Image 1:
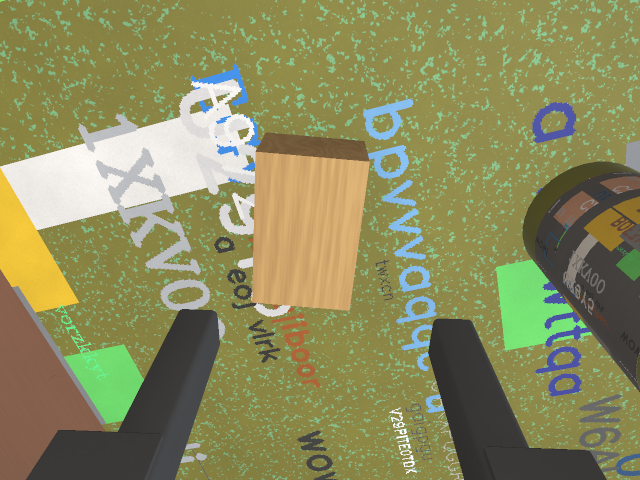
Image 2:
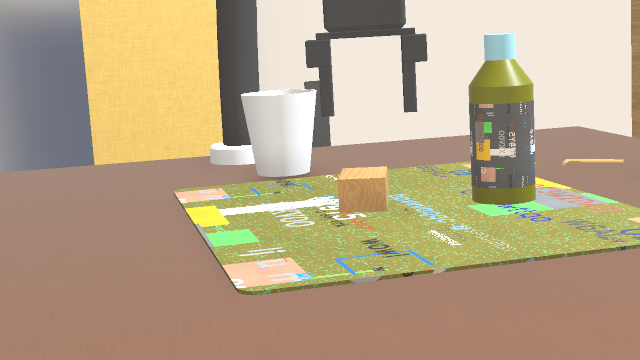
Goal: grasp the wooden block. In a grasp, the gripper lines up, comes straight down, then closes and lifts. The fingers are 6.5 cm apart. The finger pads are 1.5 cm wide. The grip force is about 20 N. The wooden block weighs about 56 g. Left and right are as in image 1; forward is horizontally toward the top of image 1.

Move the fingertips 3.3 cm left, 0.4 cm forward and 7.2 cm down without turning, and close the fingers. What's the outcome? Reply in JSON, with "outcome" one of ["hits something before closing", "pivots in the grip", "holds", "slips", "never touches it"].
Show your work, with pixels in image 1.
Open fingertips: (178, 220) and (325, 226)
Their height above the table: 1.6 cm
Way in: a finger hits the wooden block at (327, 256).
Answer: {"outcome": "hits something before closing"}
